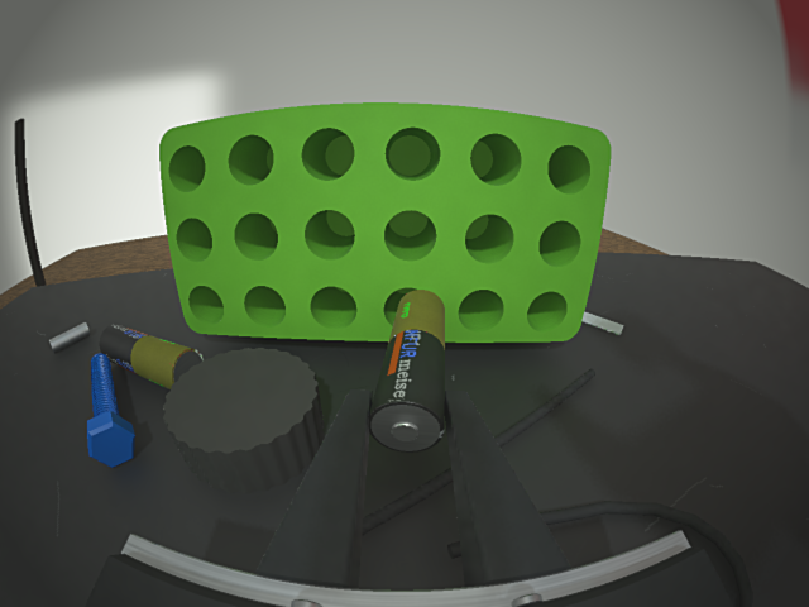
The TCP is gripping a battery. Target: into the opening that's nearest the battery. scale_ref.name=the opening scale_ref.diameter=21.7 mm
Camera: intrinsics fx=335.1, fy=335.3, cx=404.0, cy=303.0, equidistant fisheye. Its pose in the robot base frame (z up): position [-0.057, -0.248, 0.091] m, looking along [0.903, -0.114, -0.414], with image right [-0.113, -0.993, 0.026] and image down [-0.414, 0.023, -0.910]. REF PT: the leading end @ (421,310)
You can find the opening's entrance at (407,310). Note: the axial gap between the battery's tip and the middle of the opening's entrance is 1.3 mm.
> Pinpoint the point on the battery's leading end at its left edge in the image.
(398,311)
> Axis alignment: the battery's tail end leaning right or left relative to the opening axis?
left
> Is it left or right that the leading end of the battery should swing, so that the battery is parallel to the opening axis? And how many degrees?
left, 7°
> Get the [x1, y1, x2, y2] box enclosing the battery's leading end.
[398, 289, 445, 331]
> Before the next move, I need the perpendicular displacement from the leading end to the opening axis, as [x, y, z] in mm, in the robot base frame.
[0.6, 6.0, -0.4]
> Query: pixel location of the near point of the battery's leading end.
(419,289)
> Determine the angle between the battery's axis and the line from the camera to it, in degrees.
28°
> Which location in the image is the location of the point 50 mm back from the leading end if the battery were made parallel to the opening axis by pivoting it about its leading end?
(430,379)
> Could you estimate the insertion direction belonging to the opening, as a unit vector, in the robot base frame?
[0.99, -0.10, 0.00]
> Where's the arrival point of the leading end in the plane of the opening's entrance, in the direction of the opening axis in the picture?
(421,309)
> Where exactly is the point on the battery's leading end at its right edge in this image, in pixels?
(445,309)
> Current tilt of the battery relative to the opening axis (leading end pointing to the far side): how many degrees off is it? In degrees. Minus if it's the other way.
-1
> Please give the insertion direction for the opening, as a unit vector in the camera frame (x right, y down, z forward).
[-0.01, -0.41, 0.91]
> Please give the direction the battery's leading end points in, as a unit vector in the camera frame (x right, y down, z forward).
[0.10, -0.44, 0.89]
